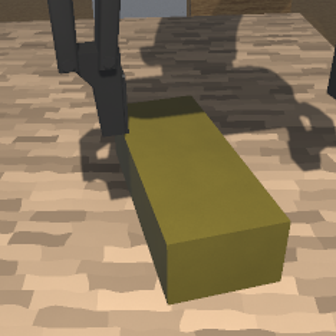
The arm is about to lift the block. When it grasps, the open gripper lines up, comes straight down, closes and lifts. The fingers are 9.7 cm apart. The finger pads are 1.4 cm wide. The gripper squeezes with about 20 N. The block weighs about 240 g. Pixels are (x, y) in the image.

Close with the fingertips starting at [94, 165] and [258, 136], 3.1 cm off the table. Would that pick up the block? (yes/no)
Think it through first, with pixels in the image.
Way in: clear.
The fingers overlap it by 0.5 cm from their tips.
Width at the pads: 5.4 cm
Once gripped, the pads press on it head-on.
Weight: about 240 g
Center of mass: [181, 178], 0.9 cm horizontally from the middle of where it's gripped
The pads can hold that.
Answer: yes
